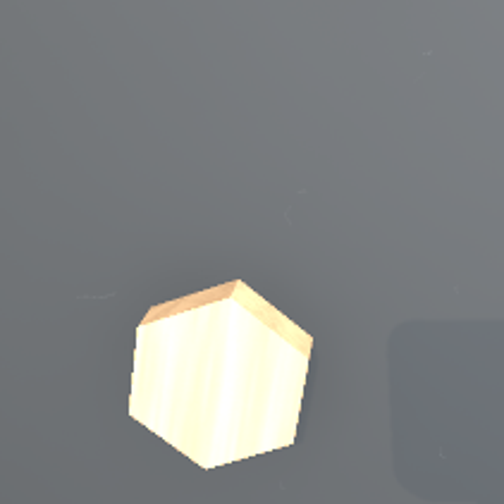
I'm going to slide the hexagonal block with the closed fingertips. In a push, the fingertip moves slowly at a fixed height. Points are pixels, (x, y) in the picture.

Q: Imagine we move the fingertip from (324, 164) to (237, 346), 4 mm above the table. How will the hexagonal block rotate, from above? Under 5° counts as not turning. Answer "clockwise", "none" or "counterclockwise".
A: none
